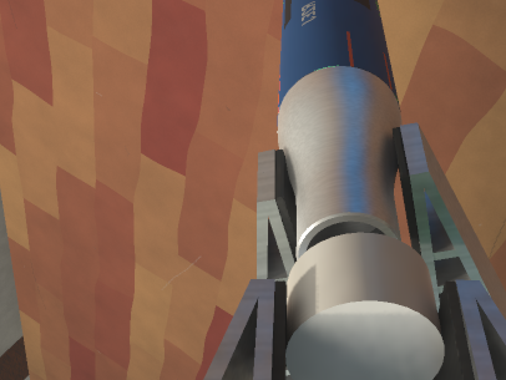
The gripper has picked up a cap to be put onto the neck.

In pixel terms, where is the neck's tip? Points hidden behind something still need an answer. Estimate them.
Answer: (349, 255)
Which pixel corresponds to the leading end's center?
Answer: (358, 286)
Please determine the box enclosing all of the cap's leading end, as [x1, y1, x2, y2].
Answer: [287, 231, 430, 335]
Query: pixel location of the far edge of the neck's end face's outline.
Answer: (352, 294)
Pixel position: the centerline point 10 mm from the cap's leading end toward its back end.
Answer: (362, 333)
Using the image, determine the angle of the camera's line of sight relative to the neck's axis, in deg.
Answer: 41
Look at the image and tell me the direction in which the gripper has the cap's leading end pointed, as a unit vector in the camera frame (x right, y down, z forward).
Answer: [0.00, -0.64, 0.77]
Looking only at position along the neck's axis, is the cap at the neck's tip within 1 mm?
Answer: No
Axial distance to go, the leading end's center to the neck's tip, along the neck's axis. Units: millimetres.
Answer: 9.9 mm
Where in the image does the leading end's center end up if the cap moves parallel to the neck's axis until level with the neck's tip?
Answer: (355, 246)
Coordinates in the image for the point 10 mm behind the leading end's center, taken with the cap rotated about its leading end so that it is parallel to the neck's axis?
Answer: (362, 333)
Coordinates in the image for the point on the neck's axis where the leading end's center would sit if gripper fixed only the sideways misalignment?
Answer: (352, 296)
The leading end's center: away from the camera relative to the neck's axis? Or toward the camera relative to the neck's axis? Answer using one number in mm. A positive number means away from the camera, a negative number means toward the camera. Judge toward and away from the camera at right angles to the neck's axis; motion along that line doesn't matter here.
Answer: -2.0
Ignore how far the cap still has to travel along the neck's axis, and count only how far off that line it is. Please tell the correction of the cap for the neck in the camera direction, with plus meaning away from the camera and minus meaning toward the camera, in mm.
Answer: +2.0 mm
